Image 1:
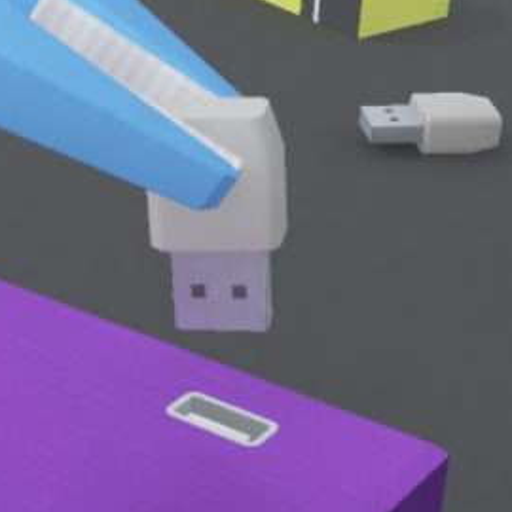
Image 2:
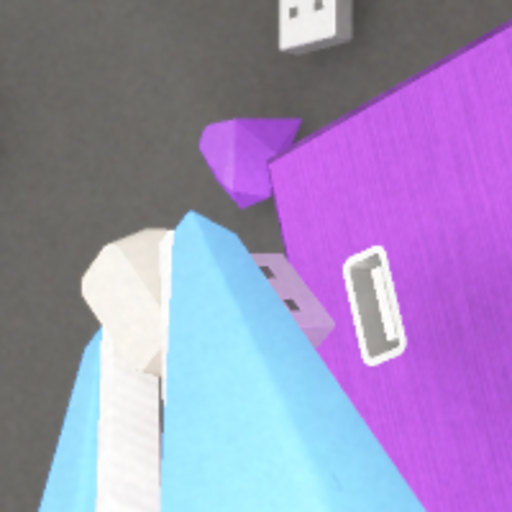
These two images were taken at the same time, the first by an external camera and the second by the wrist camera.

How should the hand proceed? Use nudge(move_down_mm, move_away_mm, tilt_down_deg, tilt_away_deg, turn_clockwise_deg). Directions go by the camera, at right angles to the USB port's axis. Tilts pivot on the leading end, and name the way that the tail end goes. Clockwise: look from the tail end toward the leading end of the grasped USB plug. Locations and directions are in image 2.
nudge(-0.6, 0.3, -6, 4, 24)
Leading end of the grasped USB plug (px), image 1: [224, 323]
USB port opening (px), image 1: [221, 418]
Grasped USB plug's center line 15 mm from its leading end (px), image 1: [218, 217]
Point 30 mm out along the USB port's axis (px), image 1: [236, 217]
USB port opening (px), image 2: [374, 305]
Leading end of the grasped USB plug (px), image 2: [299, 300]
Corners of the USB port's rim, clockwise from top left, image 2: [348, 266], [379, 251], [401, 346], [369, 359]
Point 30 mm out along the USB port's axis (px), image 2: [206, 283]
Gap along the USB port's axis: 1.4 cm
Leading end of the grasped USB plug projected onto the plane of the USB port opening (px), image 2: [375, 310]
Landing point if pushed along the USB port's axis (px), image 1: [217, 417]
